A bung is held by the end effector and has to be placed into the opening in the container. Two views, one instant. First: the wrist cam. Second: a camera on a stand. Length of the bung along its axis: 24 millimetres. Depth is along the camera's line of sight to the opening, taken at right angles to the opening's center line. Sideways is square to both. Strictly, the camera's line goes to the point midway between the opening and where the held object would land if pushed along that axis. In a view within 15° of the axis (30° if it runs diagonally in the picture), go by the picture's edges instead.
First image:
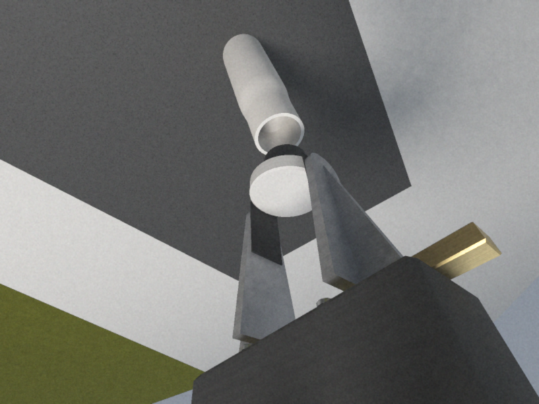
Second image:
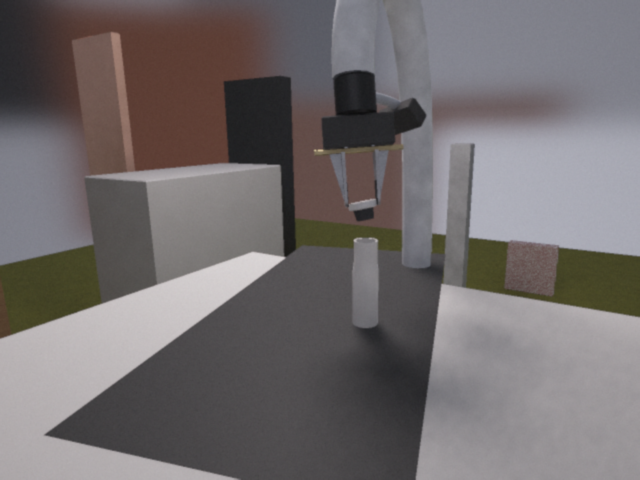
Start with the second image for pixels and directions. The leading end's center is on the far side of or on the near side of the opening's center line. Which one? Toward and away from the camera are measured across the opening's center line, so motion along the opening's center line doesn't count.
Far side
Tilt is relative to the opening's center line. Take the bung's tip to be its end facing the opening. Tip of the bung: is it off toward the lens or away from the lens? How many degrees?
Toward the lens, 7°
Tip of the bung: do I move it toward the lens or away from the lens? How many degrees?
Away from the lens, 7°
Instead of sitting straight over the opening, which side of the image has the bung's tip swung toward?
Right
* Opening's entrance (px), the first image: [279, 135]
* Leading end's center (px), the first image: [285, 160]
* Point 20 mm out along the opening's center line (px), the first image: [289, 156]
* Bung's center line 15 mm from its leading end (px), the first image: [287, 181]
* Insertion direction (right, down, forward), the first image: [-0.24, -0.72, 0.65]
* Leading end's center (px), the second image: [365, 219]
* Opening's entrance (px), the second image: [365, 240]
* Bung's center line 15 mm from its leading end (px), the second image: [363, 208]
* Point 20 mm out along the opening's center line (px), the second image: [365, 225]
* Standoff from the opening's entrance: 26.4 mm
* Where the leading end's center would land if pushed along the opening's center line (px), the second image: [365, 239]
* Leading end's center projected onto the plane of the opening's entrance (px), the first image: [273, 132]
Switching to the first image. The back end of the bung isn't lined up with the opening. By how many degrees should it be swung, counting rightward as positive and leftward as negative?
+14°
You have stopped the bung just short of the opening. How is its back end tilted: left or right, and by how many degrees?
Left, 14°
